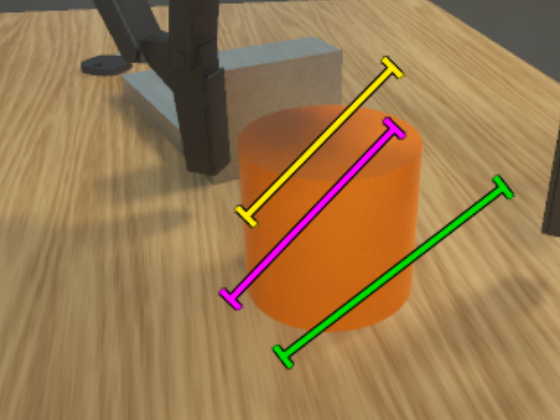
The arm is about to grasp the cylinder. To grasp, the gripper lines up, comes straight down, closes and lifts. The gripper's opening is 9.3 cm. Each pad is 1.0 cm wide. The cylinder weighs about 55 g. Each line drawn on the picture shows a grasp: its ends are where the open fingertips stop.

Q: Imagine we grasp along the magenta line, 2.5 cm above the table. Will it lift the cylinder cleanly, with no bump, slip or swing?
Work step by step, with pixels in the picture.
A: Open fingertips: (230, 299) and (394, 128)
Way in: clear.
The fingers overlap it by 1.5 cm from their tips.
Width at the pads: 4.3 cm
Once gripped, the pads press on it head-on.
Weight: about 55 g
Center of mass: (330, 212), 0.0 cm horizontally from the middle of where it's gripped
The pads can hold that.
Answer: Yes.
